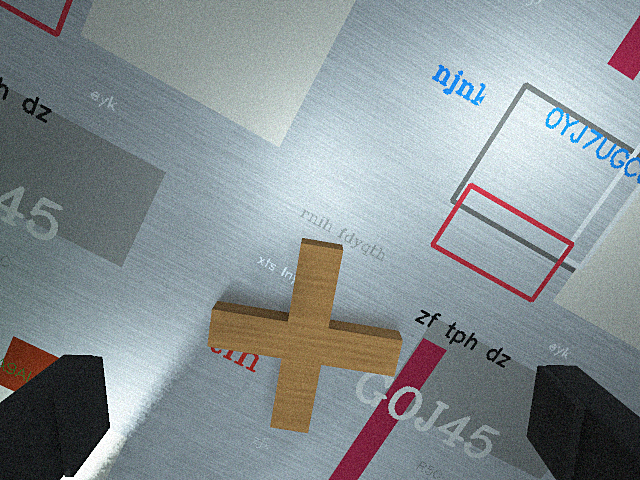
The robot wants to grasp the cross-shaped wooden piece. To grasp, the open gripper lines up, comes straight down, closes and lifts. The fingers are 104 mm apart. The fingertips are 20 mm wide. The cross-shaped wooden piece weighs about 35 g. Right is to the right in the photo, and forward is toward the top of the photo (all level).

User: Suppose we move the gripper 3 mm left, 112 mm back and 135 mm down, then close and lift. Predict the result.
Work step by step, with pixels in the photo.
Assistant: Open fingertips: (231, 426) and (400, 429)
Their height above the table: 5 mm
Way in: clear.
The fingers overlap it by 8 mm from their tips.
Width at the pads: 22 mm
Once gripped, the pads press on it head-on.
Weight: about 35 g
Center of mass: (305, 338), 56 mm horizontally from the middle of where it's gripped
The pads can hold that.
Answer: It's held firmly, and lifts cleanly.

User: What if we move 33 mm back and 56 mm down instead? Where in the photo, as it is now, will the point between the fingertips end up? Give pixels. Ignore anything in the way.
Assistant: (320, 386)

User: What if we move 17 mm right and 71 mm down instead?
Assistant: (361, 294)

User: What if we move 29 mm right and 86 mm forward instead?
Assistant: (462, 14)

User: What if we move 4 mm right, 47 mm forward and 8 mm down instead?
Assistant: (334, 201)
